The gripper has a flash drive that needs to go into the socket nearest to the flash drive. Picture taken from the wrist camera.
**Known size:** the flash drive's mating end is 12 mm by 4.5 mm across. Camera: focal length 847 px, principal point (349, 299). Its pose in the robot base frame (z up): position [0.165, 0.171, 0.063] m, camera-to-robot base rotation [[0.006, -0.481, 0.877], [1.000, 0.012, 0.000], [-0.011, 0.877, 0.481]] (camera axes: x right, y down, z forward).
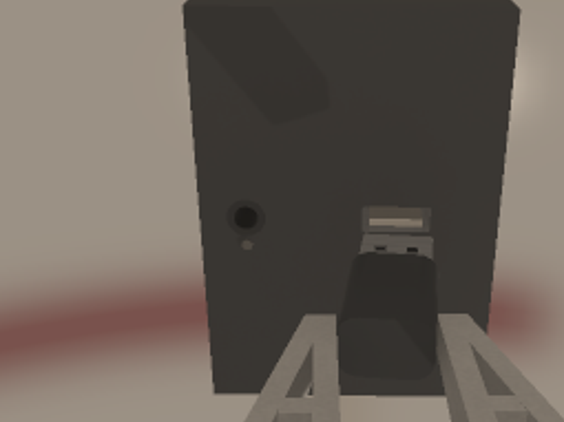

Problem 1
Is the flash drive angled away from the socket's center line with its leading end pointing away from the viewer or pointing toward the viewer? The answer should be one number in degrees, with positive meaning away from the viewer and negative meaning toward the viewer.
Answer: -1

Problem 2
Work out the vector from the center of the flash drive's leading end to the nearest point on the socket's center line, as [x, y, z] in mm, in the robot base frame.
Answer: [0.0, 0.0, -1.5]

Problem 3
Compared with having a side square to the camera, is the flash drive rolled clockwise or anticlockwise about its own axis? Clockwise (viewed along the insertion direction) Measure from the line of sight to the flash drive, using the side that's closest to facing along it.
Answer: Anticlockwise

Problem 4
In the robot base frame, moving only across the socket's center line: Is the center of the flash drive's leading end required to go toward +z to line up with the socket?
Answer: No

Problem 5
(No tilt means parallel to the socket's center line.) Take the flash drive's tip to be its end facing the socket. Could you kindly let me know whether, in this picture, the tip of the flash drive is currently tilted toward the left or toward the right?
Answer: The tip is tilted toward the right.

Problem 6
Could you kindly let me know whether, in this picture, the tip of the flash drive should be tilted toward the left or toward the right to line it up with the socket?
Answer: The tip should be tilted toward the left.

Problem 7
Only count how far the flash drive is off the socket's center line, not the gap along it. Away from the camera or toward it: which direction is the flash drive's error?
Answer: Away from the camera.

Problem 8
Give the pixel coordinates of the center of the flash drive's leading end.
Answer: (397, 246)

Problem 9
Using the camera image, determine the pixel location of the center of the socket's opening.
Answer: (396, 219)

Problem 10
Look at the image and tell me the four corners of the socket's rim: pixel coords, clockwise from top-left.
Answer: (362, 206), (431, 207), (429, 232), (361, 231)

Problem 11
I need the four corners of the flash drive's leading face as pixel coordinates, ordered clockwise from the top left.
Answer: (363, 232), (433, 236), (431, 259), (363, 255)

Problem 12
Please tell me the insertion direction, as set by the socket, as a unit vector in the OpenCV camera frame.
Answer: [0.01, -0.48, 0.88]

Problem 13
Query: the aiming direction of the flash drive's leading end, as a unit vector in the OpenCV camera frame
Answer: [0.10, -0.50, 0.86]

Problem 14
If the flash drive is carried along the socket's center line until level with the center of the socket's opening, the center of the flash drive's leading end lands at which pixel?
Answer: (395, 227)
